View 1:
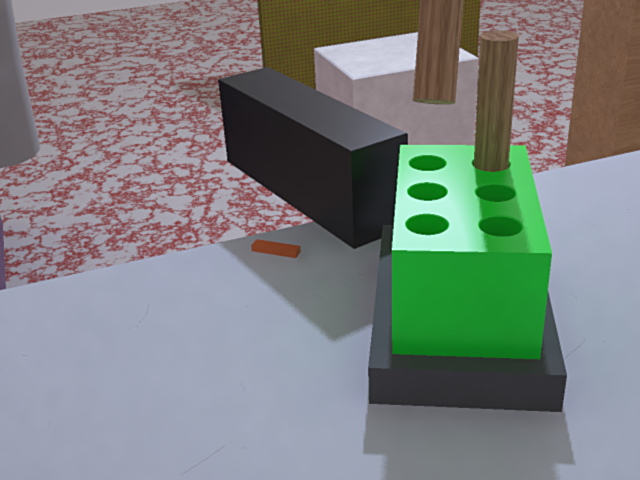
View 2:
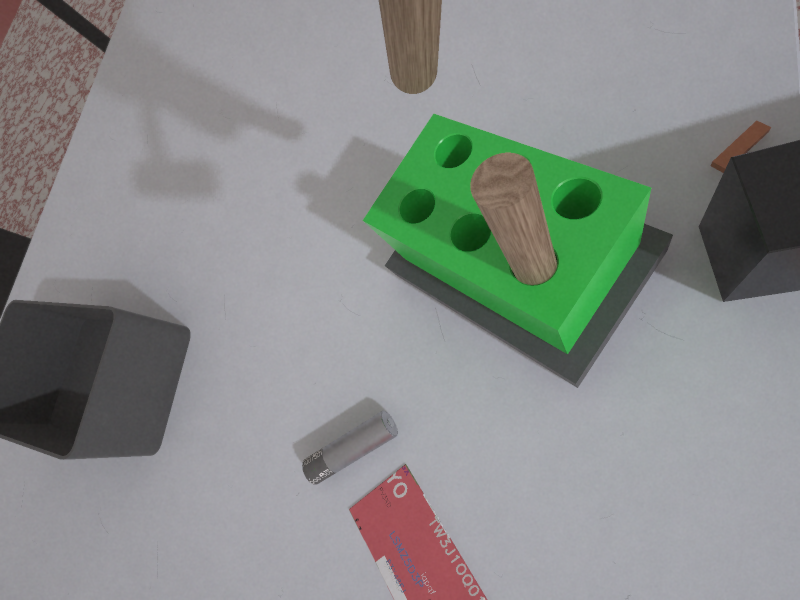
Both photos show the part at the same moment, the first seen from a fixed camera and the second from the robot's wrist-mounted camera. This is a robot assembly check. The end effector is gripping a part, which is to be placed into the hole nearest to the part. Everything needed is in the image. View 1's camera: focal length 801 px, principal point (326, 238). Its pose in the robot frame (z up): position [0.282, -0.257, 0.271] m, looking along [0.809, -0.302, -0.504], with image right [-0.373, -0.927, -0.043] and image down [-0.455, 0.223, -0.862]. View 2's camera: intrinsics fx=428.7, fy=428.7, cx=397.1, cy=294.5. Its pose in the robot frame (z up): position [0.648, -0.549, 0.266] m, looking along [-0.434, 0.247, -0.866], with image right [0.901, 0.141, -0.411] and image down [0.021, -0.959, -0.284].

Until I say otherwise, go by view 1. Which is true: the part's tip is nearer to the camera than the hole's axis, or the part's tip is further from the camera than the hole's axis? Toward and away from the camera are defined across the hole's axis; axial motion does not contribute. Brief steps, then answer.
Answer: View 1: leading end at (433, 101), hole at (427, 224)
View 2: leading end at (413, 70), hole at (452, 150)
Let g be the gap along the axis, d the offset away from view 1's camera, and s the offset to the right in view 1
s ≈ 1.7 mm
In view 1 it looks 54.2 mm out along the axis: 0.87 g + 0.49 d = 54.2
In view 2 it looks 34.3 mm out along the axis: 0.63 g - 0.66 d - 0.41 s = 34.3
Solving: g = 59.9 mm, d = 4.2 mm
Answer: further
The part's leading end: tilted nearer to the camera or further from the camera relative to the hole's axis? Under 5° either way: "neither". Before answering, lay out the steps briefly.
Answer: If it were straight, the part would be seen about 69° from end-on
It's seen about 97° from end-on
Its upper end leans 97 - 69 = 28° further from the camera, so its leading end points nearer to the camera
Answer: nearer
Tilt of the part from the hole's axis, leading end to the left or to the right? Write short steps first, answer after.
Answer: Leading end at (433, 101)
30 mm back along its center line: (439, 33)
If it were straight, that would be at (435, 34)
The difference has a component of 3.8 px to the right
At about 2.34 px/mm, that's 3.8 / 2.34 = 1.6 mm
Its upper end leans asin(1.6 / 30) = 3° that way, so its leading end points to the left
Answer: left
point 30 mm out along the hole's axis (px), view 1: (428, 166)
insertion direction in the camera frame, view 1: [0.04, 0.86, 0.50]
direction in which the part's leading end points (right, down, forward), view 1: [-0.07, 1.00, 0.06]
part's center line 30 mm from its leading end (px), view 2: (411, 23)
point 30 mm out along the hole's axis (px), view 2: (433, 112)
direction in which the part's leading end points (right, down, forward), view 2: [0.06, -0.02, 1.00]
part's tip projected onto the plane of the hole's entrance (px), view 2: (457, 155)
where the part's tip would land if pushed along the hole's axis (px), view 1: (430, 219)
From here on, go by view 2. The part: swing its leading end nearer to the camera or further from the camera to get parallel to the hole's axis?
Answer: nearer
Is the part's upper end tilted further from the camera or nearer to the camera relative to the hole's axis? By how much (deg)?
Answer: nearer, 25°
